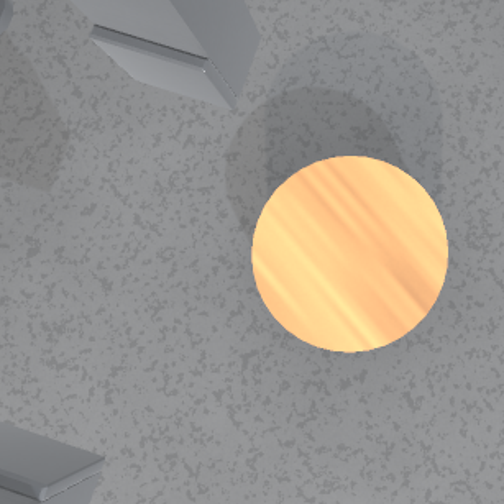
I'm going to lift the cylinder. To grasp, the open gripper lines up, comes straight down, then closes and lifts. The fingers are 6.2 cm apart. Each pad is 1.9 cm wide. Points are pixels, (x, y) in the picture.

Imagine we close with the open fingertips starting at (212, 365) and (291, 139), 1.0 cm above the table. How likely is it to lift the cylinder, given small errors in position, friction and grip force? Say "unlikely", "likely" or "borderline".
unlikely
